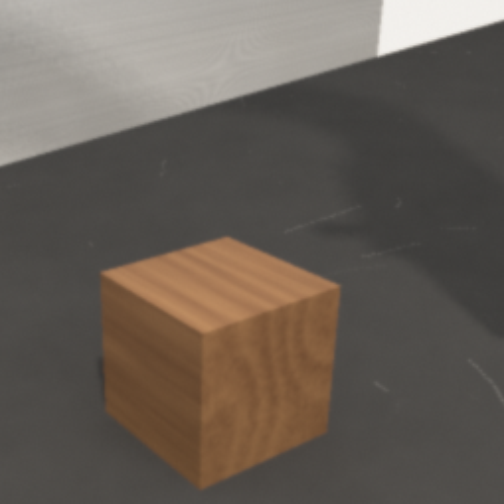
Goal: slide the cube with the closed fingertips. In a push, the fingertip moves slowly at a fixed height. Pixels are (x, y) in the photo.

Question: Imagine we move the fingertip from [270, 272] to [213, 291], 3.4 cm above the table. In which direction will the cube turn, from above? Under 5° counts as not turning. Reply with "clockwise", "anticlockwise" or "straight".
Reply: anticlockwise

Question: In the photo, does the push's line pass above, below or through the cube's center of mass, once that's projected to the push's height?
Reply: Above it

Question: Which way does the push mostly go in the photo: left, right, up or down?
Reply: left
